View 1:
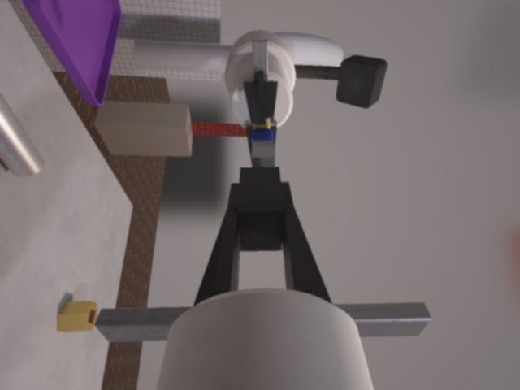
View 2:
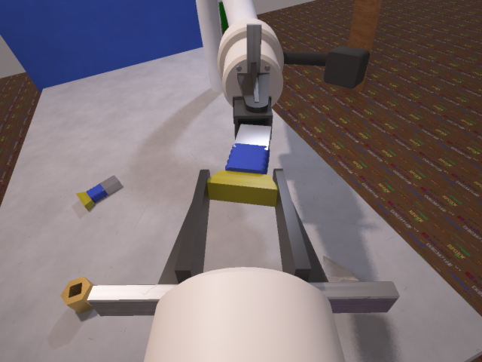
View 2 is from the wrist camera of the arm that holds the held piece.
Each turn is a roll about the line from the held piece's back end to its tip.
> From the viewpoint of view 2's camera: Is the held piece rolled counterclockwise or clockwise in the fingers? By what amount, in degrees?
0°
